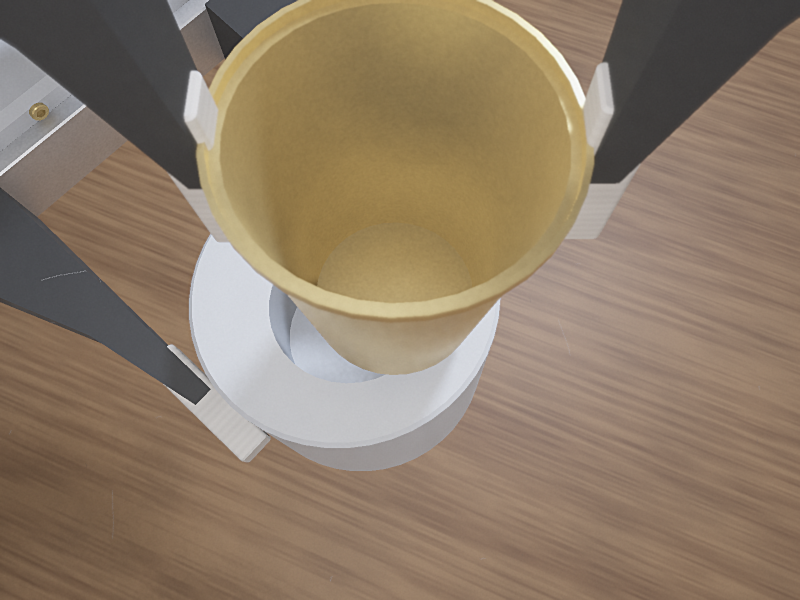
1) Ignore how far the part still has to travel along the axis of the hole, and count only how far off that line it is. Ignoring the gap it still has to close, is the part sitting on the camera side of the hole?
Yes
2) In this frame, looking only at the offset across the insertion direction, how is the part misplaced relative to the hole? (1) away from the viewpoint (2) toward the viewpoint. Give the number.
2
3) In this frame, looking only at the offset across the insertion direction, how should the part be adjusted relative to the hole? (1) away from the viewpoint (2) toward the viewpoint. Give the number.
1
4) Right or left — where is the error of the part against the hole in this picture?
Right
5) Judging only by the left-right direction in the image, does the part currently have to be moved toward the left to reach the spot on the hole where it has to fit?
Yes
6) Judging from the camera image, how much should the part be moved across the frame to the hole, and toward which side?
10 mm toward the left
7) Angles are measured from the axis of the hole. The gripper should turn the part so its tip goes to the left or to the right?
So the tip goes to the right.
